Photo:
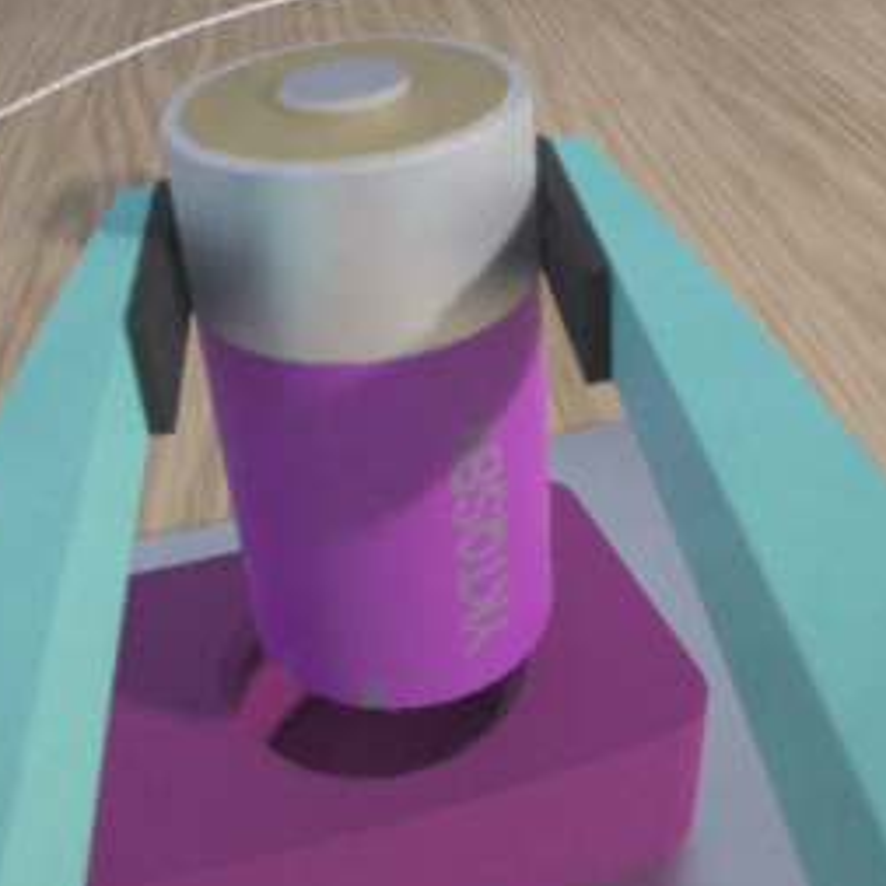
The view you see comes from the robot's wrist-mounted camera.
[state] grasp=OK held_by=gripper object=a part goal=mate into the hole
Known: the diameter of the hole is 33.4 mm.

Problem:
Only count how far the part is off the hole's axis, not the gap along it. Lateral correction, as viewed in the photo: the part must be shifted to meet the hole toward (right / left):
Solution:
Left

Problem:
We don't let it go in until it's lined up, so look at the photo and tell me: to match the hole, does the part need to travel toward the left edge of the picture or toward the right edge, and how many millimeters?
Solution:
Toward the left edge, 4.5 mm

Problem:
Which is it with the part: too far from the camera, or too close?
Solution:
Too close to the camera, 4.3 mm.

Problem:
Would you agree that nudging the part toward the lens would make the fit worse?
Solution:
Yes

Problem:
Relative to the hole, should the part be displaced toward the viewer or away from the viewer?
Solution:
Away from the viewer
